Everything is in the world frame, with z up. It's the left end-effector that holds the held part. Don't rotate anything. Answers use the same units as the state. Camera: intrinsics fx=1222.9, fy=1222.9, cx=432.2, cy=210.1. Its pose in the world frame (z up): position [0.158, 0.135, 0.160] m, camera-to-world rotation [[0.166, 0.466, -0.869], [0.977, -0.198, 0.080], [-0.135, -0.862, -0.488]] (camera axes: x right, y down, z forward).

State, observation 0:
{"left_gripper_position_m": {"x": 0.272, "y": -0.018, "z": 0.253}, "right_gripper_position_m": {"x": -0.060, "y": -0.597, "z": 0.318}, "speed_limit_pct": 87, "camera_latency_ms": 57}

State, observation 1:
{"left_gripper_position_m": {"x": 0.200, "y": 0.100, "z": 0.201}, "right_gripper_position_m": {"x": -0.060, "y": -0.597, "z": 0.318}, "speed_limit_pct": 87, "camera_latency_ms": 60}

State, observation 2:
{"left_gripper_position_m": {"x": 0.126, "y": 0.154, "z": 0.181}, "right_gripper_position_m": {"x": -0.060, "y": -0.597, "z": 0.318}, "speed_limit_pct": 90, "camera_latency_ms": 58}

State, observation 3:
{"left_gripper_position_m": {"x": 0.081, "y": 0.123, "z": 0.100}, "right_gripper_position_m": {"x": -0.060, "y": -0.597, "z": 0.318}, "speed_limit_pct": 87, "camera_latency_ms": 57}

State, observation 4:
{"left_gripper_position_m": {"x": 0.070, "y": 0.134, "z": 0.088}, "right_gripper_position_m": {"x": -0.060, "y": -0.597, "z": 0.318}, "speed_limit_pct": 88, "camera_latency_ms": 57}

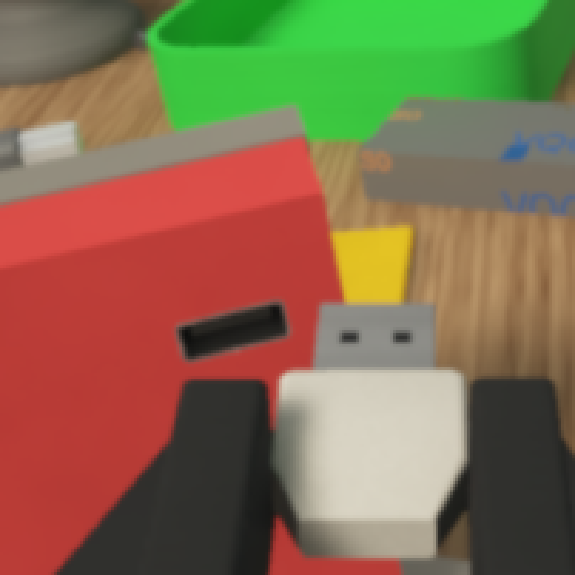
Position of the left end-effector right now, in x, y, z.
{"x": 0.070, "y": 0.134, "z": 0.088}
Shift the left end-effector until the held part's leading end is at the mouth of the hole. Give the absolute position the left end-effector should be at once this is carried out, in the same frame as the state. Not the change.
{"x": 0.054, "y": 0.117, "z": 0.080}
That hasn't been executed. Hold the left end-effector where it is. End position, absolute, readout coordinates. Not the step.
{"x": 0.070, "y": 0.134, "z": 0.088}
